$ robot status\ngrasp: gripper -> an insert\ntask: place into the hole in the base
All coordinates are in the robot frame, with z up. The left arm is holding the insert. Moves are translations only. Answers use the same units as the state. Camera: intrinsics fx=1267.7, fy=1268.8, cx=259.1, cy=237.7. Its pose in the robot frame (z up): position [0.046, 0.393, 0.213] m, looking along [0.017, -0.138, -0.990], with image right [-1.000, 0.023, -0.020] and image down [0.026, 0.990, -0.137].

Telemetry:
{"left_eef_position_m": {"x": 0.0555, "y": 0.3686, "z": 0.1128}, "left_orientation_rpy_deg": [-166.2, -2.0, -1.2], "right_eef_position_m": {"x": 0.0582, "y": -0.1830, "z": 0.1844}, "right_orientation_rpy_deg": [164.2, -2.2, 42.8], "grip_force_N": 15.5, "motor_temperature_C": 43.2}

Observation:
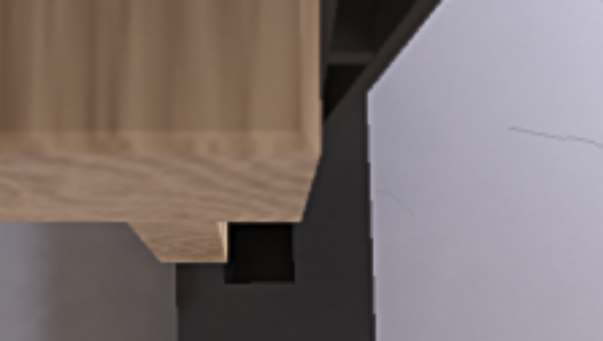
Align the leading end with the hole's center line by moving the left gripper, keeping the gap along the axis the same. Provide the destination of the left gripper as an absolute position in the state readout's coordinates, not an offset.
{"x": 0.0474, "y": 0.3703, "z": 0.1128}
